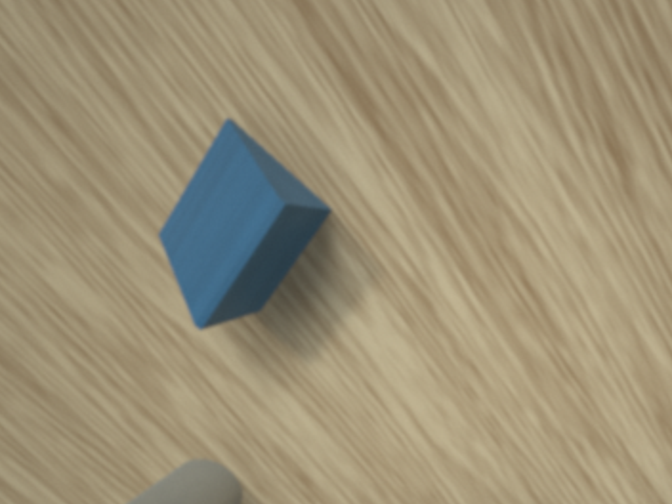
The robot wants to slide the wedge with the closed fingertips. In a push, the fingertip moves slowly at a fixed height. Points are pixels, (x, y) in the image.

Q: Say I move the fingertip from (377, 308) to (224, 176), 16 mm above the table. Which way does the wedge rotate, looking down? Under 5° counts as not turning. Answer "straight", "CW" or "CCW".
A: CCW
